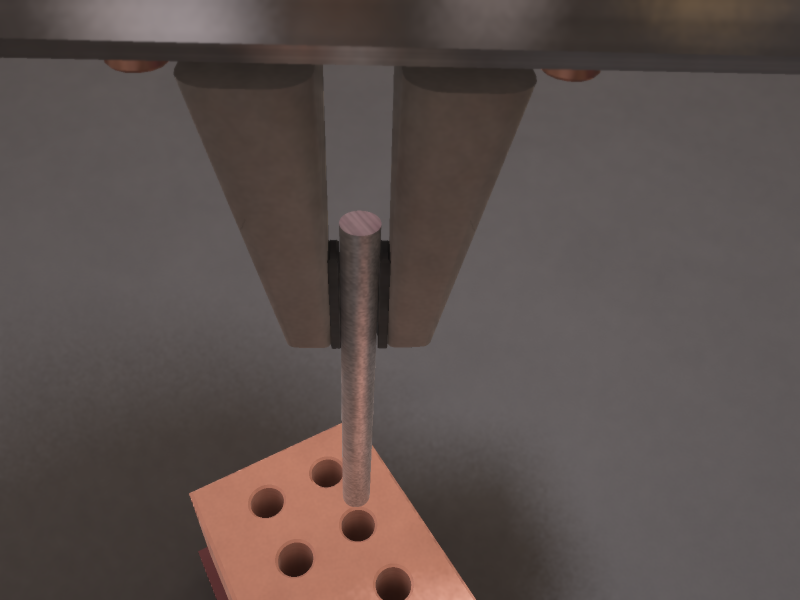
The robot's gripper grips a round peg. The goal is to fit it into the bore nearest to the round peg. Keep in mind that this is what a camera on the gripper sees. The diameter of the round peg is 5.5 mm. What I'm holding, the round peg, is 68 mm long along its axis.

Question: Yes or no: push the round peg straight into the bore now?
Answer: Yes. It's lined up and straight, so slide it straight in.
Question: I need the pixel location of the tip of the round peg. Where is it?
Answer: (356, 494)
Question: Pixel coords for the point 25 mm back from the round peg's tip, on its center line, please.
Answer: (357, 421)
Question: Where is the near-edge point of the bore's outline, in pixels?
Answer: (358, 540)
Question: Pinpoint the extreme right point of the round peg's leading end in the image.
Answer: (369, 494)
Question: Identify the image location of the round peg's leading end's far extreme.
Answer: (356, 482)
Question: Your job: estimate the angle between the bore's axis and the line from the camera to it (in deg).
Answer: 27.1
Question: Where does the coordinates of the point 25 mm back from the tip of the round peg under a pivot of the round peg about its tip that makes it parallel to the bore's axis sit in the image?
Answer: (356, 421)
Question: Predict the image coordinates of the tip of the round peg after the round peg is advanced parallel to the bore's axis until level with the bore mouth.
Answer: (356, 527)
